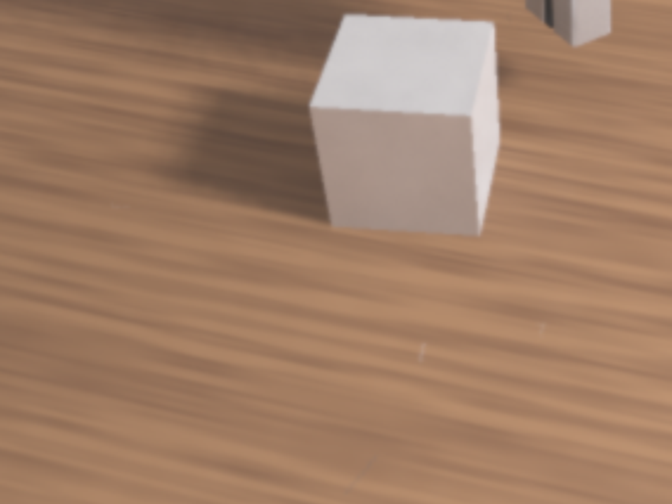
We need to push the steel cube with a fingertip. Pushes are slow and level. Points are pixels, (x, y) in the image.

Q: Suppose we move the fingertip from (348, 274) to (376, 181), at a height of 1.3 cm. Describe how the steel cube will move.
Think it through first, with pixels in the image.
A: In the image, it goes mostly up.
The center of mass is at (412, 125). Projected to the push's height, it's at (415, 151).
The push's line passes left of the center of mass.
Pushing up, left of the center of mass, turns it clockwise.
Answer: It slides, and turns clockwise by about 30° (seen from above).
